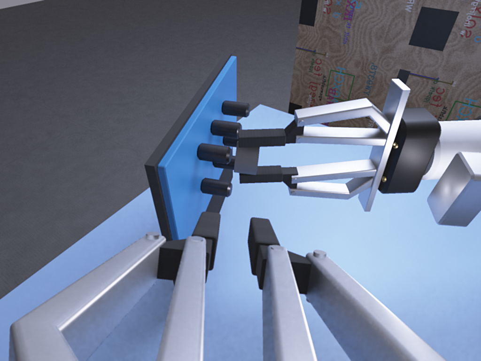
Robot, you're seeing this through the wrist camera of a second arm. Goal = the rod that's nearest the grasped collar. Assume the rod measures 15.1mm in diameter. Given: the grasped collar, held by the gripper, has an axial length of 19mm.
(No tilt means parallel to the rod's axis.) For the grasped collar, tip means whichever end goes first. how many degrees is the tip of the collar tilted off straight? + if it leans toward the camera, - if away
+10°

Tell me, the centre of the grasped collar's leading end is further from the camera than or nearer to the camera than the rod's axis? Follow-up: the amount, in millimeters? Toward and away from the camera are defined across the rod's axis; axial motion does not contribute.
Can't tell exactly from this view: probably between 4.0 mm nearer and 14.0 mm further. A closer look or another angle would help.
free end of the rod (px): [230, 155]
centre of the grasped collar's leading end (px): [235, 156]
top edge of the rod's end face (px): [231, 149]
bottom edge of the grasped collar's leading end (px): [233, 172]
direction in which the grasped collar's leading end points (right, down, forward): [-0.99, -0.12, -0.01]
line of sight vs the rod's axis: 78°
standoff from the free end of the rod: 4.4 mm
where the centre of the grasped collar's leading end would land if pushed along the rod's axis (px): [230, 156]
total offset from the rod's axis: 0.3 mm
